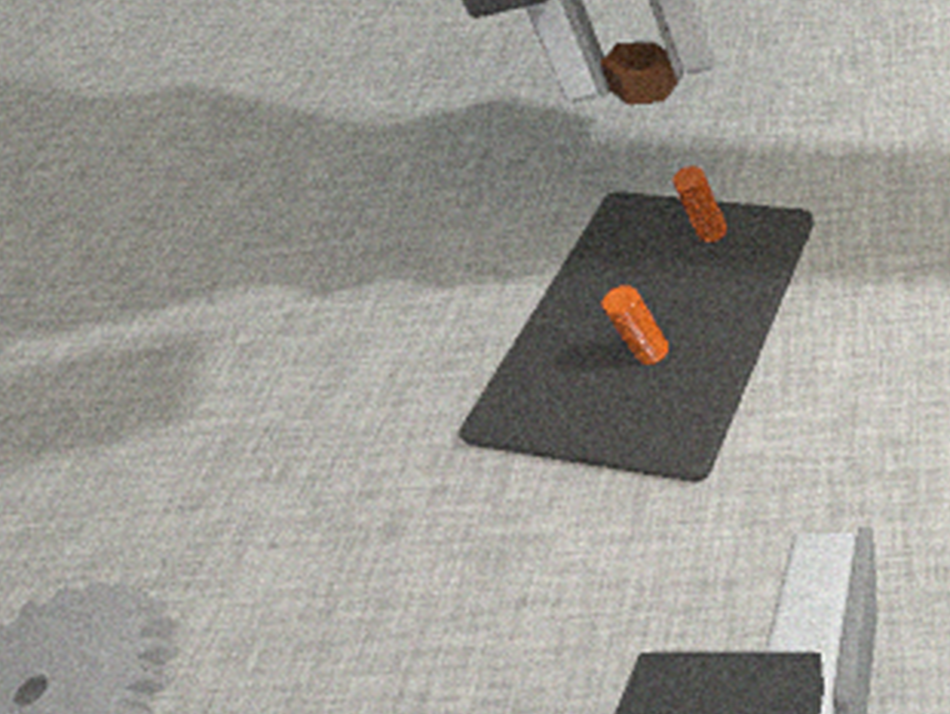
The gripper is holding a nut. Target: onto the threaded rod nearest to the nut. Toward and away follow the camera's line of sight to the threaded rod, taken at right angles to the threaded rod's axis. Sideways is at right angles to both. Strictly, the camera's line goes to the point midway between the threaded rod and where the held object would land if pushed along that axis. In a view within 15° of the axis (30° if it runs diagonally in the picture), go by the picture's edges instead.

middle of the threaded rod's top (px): [688, 176]
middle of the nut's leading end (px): [643, 87]
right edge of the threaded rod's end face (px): [703, 170]
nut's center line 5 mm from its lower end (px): [640, 70]
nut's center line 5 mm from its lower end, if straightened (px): [636, 71]
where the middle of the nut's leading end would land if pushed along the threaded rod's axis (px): [687, 185]

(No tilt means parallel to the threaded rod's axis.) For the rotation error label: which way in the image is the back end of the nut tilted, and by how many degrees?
Right, 11.5°

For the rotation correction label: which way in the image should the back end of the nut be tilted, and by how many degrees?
Left, 11.5°

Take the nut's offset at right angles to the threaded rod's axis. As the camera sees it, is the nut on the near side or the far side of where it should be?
the near side

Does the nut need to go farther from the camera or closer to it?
Farther from the camera, by 3.9 mm.
